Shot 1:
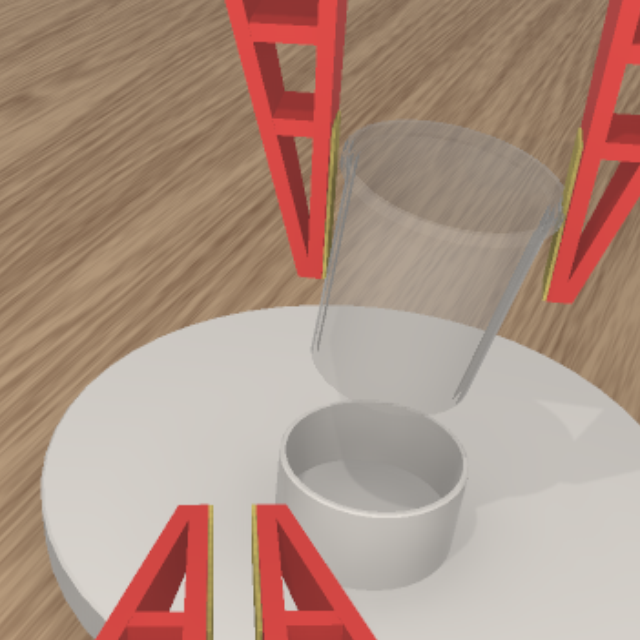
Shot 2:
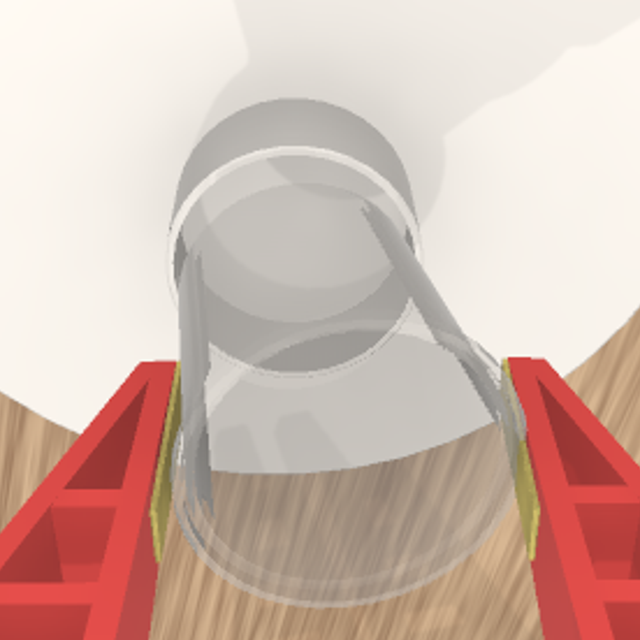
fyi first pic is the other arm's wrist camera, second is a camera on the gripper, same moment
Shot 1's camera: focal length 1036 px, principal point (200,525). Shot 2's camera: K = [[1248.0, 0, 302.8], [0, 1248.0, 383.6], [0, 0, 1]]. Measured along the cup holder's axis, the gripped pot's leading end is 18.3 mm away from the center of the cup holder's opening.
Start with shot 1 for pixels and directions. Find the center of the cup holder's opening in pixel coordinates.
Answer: (373,453)
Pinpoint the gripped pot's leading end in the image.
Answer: (390,363)
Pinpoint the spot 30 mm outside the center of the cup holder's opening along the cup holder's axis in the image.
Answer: (394,326)
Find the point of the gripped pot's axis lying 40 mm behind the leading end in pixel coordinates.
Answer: (455,175)
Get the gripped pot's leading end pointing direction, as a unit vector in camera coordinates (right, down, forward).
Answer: [-0.14, 0.68, 0.71]
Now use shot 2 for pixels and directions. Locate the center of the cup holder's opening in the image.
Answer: (294,269)
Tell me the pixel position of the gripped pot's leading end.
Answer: (296,292)
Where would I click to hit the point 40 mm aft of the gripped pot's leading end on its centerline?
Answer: (352,473)
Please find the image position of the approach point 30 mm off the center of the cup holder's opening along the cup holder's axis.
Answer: (296,374)
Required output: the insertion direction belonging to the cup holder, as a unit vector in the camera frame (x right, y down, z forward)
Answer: [-0.01, -0.53, 0.85]
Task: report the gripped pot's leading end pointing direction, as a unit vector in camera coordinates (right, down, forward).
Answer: [-0.15, -0.55, 0.82]
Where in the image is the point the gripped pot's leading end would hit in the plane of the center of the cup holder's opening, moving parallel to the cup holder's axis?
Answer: (296,233)
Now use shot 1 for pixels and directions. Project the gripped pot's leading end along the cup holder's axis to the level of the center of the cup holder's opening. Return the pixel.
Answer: (378,437)
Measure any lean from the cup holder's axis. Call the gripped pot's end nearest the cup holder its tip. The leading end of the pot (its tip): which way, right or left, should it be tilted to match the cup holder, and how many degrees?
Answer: Right, 8°
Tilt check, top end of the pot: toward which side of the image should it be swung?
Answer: Left
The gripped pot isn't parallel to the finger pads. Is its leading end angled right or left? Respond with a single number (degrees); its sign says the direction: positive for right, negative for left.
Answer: -10
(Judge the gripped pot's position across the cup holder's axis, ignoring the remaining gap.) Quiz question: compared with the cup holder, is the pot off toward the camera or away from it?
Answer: Away from it
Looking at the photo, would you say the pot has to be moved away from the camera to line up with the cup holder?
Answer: No
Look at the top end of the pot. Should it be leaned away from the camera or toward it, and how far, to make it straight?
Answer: Away from the camera, 2 degrees
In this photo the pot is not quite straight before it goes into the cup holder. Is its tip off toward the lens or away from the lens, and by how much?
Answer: Away from the lens, 2°
